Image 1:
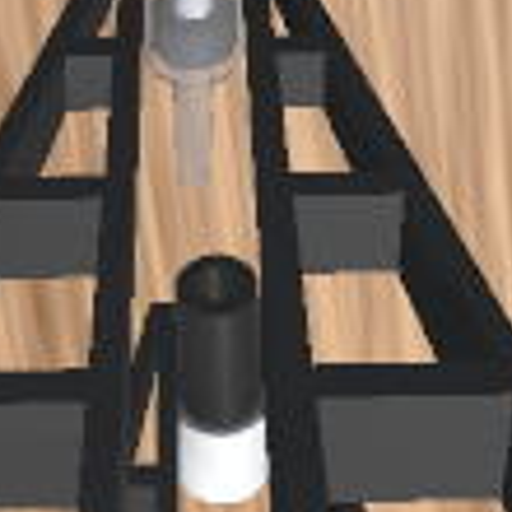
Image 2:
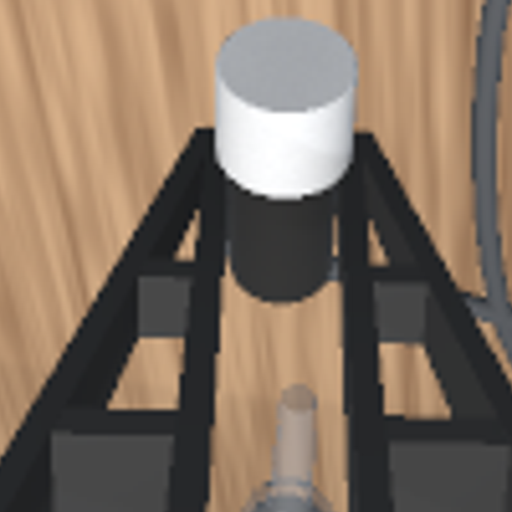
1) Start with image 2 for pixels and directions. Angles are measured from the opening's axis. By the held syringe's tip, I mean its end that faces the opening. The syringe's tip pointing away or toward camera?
away
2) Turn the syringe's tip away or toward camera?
toward
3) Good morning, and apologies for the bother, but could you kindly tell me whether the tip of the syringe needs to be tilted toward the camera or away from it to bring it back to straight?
Toward
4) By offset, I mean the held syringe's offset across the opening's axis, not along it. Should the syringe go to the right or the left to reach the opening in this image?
The left
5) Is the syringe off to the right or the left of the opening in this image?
The right
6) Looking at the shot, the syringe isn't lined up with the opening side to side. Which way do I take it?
Left
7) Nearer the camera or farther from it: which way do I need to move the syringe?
Farther from it.
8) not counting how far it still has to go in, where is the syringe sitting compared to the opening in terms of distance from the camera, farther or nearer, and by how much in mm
nearer, 4 mm
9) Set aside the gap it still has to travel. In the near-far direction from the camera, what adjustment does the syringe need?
Move it farther from the camera.
